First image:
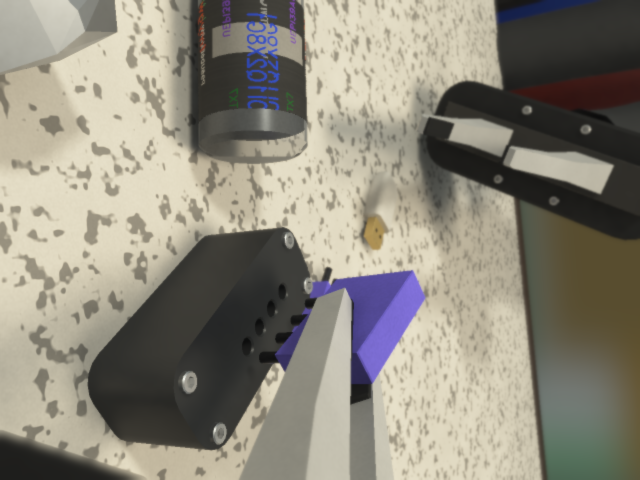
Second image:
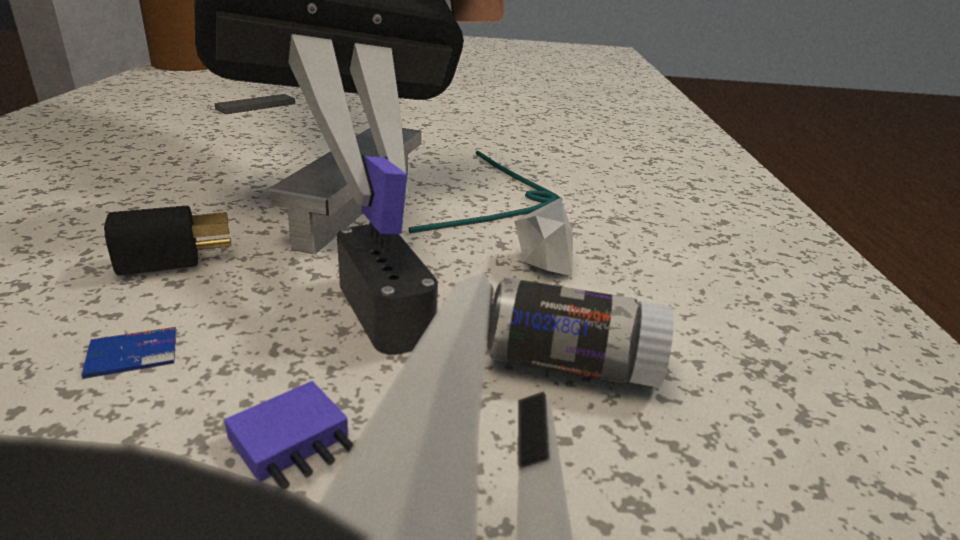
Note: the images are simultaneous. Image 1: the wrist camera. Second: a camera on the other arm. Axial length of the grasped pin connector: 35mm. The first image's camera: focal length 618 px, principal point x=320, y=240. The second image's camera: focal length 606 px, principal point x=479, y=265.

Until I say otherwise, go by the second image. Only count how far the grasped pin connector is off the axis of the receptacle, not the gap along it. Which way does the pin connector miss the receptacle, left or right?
left

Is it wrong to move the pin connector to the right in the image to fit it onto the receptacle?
No

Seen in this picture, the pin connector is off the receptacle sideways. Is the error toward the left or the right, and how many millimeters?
Toward the left, 2.3 mm

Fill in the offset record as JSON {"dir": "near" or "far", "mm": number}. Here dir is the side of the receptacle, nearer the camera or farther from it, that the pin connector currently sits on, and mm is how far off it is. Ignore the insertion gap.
{"dir": "far", "mm": 3.2}

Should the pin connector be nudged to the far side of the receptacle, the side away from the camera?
No

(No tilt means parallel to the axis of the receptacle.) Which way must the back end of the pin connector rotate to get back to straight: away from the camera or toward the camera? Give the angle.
Toward the camera, 9.1°

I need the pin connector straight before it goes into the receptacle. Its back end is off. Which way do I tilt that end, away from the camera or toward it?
Toward the camera.

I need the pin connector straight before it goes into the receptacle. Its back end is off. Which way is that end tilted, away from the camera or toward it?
Away from the camera.

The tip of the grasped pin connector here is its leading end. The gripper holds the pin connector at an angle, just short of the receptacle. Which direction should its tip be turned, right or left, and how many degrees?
Right, 5.8 degrees

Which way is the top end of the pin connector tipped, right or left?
It's tipped right.
